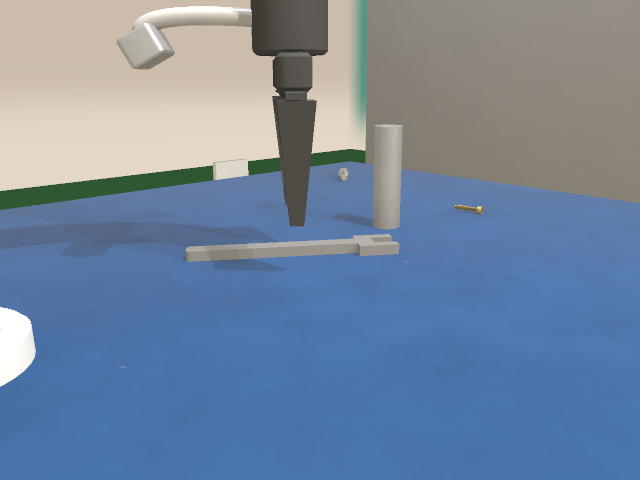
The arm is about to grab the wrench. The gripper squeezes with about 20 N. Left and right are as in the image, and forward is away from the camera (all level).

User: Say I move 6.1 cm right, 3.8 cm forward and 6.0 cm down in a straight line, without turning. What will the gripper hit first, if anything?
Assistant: The table
